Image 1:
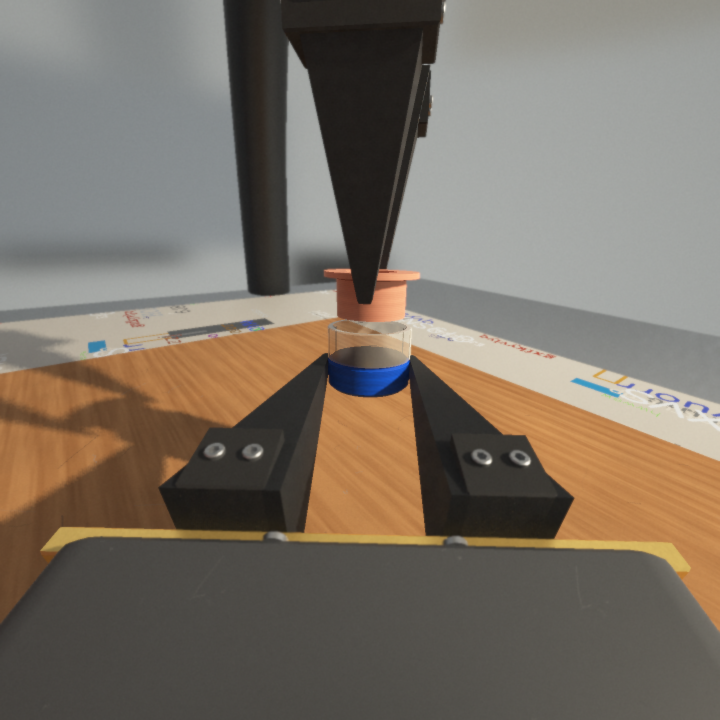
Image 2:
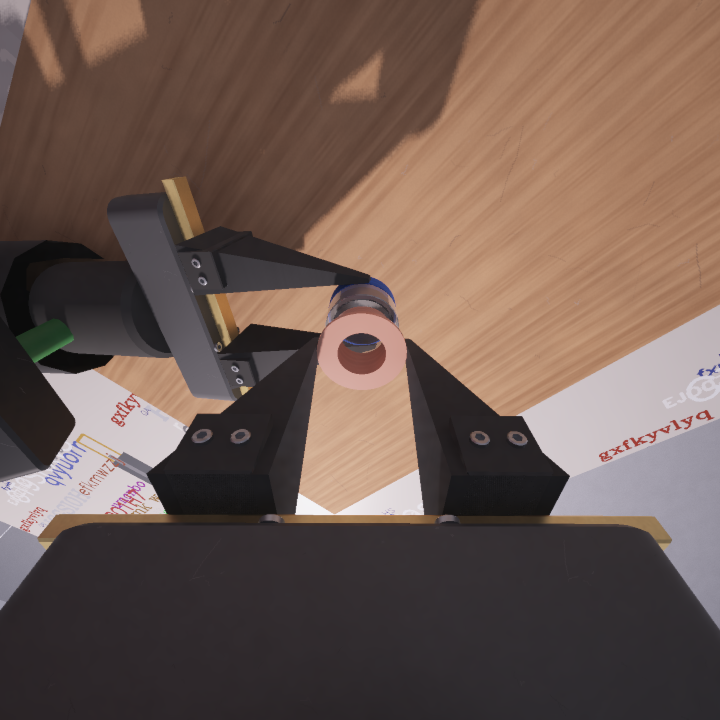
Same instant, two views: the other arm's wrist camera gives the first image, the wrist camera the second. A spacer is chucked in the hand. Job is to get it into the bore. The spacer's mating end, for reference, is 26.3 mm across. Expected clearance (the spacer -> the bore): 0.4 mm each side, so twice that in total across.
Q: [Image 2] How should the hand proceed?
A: It's lined up and straight, so slide it straight in.
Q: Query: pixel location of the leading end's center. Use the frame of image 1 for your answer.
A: (370, 315)
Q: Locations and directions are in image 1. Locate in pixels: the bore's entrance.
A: (369, 325)
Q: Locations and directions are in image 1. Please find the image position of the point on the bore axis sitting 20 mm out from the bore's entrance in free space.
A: (371, 273)
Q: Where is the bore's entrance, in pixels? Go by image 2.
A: (362, 329)
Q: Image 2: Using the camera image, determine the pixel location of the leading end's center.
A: (362, 334)
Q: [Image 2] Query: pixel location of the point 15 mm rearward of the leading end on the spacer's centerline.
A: (361, 352)
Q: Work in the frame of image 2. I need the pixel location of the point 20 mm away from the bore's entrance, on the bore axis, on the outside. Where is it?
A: (361, 353)
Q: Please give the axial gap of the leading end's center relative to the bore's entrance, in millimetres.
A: 4.1 mm
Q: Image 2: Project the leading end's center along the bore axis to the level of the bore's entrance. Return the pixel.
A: (362, 329)
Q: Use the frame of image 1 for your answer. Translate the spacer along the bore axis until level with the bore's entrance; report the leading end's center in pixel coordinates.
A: (370, 325)
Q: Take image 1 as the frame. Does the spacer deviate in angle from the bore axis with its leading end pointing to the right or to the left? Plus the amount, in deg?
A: 0.0°
